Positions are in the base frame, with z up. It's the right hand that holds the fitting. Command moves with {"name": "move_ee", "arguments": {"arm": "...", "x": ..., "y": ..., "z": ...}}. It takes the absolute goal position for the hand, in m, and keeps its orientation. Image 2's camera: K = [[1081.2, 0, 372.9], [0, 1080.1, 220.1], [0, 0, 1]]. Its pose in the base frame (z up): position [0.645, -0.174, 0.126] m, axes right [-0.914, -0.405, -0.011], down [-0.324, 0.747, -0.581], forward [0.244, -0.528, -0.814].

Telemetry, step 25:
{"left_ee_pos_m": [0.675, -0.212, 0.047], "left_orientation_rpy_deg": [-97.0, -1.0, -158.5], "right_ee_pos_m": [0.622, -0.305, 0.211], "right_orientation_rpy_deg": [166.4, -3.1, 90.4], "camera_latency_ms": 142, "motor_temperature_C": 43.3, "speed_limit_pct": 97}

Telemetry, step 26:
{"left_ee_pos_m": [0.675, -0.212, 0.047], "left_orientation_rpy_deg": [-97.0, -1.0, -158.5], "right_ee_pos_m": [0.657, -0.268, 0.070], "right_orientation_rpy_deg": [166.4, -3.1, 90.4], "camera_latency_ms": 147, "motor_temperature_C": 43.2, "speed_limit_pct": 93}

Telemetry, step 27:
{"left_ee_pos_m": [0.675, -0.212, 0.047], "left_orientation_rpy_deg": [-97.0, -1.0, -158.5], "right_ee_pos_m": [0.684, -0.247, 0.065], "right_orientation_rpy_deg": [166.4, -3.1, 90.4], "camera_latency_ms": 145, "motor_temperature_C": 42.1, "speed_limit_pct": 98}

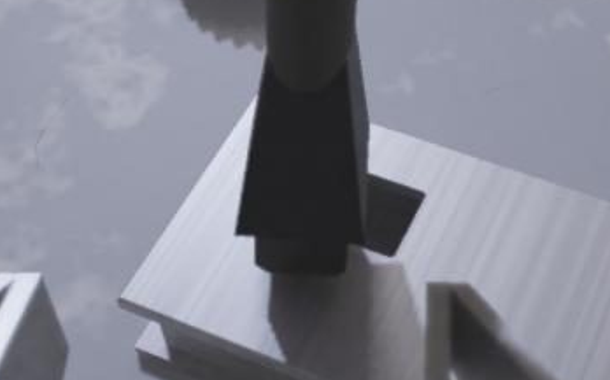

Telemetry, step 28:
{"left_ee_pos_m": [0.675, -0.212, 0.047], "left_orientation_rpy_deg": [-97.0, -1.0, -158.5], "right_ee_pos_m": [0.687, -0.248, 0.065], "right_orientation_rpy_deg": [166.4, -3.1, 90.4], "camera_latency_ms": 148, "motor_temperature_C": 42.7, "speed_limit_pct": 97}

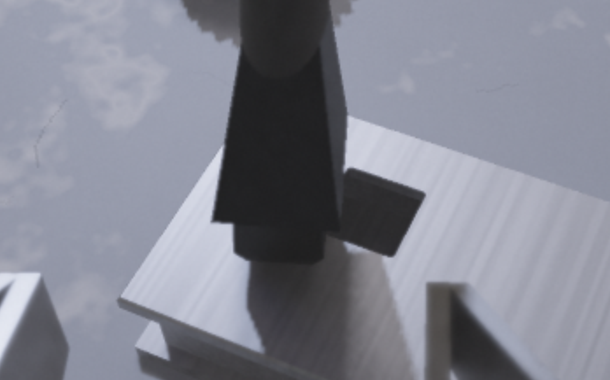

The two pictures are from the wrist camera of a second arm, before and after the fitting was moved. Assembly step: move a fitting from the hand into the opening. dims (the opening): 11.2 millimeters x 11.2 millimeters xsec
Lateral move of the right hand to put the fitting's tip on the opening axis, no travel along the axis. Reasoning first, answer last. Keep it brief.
Now at [0.687, -0.248, 0.065]
Move by [-0.008, -0.009, 0.000]
x: 0.687 - 0.008 = 0.679
y: -0.248 - 0.009 = -0.257
z: 0.065 + 0.000 = 0.065
So: {"name": "move_ee", "arguments": {"arm": "right", "x": 0.679, "y": -0.257, "z": 0.065}}
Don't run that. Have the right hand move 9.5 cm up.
{"name": "move_ee", "arguments": {"arm": "right", "x": 0.687, "y": -0.248, "z": 0.160}}
